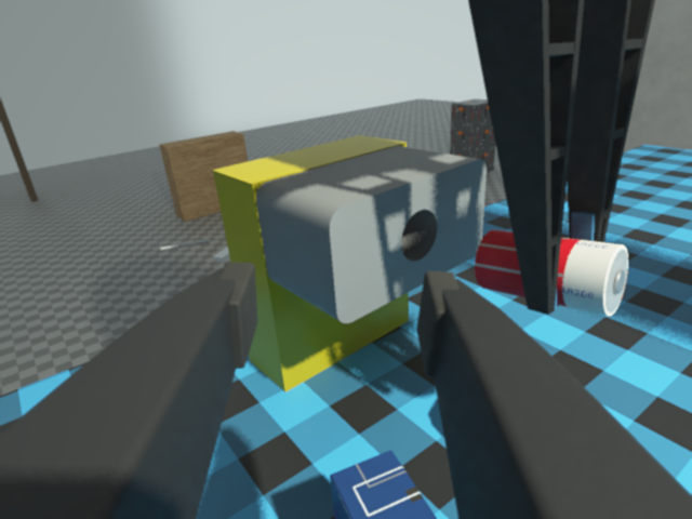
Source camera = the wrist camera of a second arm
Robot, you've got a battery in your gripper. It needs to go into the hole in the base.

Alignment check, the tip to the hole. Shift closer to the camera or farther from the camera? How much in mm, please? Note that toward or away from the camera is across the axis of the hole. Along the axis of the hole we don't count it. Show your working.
Tip at (489, 259), hole at (419, 235)
Gap along the axis ≈ 39.9 mm
Pushed straight in, it lands at (419, 235)
Its miss has a component of 0.0 px farther from the camera
Scale that way ≈ 1.25 px/mm
Offset = 0.0 / 1.25 = 0.0 mm
So: 0.0 mm
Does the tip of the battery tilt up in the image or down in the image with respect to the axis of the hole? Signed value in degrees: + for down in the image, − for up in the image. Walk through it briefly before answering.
Tip at (489, 259)
50 mm back along its center line: (617, 281)
If it were straight, that would be at (610, 299)
The difference has a component of 20.2 px up in the image
At about 2.81 px/mm, that's 20.2 / 2.81 = 7.2 mm
Its tail end leans asin(7.2 / 50) = 8° that way, so its tip points down in the image
So: +8
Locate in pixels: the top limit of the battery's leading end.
(496, 230)
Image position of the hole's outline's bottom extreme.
(411, 260)
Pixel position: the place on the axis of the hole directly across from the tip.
(489, 259)
